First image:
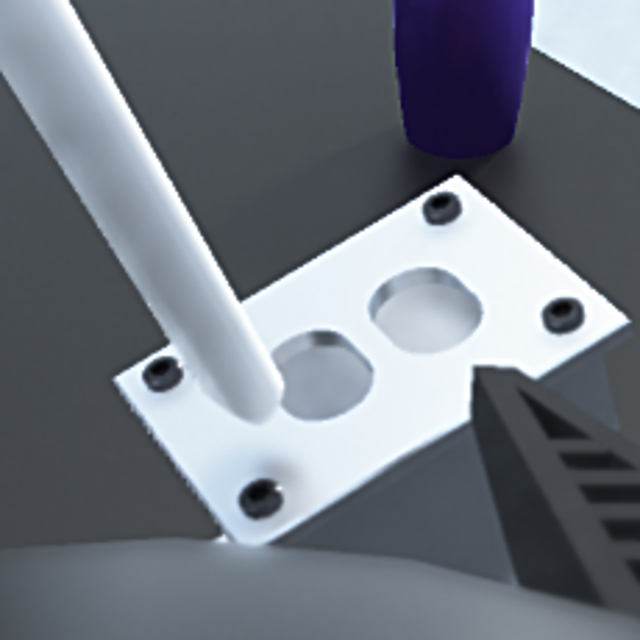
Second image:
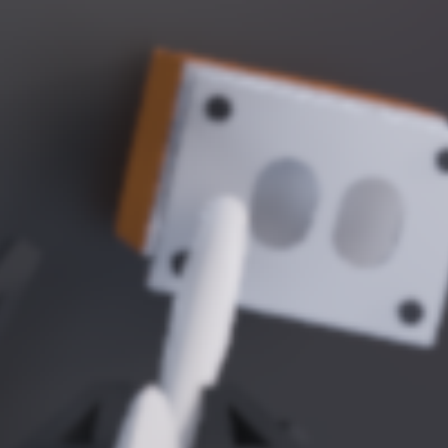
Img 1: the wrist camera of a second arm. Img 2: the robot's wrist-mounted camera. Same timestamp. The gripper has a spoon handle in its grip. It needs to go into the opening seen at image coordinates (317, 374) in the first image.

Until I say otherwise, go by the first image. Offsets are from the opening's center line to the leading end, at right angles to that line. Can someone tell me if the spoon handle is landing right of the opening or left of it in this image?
It's landing left of it.
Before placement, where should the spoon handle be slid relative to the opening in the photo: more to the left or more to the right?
It should be slid more to the right.
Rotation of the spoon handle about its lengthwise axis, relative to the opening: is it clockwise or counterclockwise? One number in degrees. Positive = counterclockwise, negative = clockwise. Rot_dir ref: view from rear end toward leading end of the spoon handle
11
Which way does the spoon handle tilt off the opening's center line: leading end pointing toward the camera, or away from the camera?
away
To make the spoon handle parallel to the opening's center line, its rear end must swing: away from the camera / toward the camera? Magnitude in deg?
away, 6°
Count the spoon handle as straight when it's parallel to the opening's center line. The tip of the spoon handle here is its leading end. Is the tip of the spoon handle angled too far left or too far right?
Too far right
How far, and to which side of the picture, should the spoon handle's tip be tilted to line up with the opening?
5° to the left
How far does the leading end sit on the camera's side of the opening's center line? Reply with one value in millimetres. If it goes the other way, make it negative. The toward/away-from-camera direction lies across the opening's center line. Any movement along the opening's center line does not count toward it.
7.2
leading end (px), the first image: [252, 404]
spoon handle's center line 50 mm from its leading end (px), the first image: [69, 97]
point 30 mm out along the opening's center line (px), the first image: [240, 183]
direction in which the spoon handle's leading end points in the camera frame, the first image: [0.34, 0.54, 0.77]
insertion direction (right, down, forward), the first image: [0.30, 0.64, 0.71]
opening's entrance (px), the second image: [283, 204]
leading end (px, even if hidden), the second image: [225, 226]
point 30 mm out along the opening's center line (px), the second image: [301, 230]
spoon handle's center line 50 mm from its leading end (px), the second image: [206, 297]
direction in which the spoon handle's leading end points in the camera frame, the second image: [0.05, -0.39, 0.92]
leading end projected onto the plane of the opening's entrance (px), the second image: [223, 221]
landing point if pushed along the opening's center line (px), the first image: [267, 438]
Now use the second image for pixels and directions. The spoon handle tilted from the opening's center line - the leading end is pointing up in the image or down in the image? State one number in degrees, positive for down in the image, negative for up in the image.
-3
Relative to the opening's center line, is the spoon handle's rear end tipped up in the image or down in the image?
down
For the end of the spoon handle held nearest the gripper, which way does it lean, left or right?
left
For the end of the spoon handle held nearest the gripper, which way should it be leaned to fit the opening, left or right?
right
